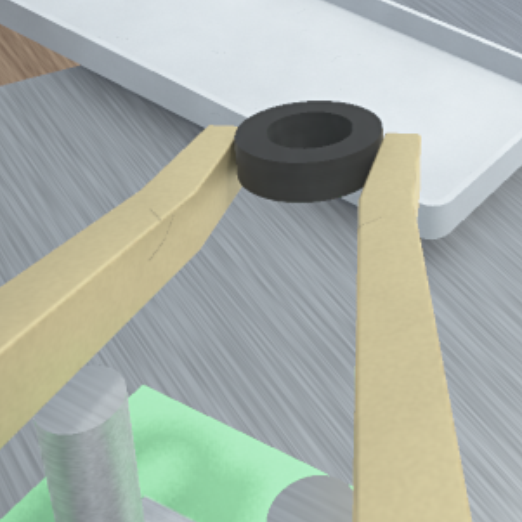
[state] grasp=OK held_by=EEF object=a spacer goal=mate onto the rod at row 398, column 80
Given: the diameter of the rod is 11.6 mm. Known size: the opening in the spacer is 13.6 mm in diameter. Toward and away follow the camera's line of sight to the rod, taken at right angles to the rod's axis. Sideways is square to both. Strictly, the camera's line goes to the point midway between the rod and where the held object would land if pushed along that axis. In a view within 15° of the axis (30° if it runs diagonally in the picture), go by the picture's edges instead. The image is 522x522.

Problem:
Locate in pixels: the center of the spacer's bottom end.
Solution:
[311, 168]
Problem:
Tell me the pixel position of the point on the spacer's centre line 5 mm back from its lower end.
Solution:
[310, 141]
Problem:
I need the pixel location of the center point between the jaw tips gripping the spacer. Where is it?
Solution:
[315, 156]
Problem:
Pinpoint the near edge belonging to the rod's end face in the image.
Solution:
[77, 433]
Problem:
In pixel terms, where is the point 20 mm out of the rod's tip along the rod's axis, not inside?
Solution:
[62, 294]
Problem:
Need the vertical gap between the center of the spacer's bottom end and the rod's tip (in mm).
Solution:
17.9
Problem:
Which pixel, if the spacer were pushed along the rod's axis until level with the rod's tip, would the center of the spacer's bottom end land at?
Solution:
[311, 249]
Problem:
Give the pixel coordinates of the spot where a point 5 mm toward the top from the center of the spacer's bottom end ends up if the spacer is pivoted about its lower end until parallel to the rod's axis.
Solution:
[311, 144]
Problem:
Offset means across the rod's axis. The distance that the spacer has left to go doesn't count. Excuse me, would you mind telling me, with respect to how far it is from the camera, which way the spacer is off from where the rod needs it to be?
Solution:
Too far from the camera
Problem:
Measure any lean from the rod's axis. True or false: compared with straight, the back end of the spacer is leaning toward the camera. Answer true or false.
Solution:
false
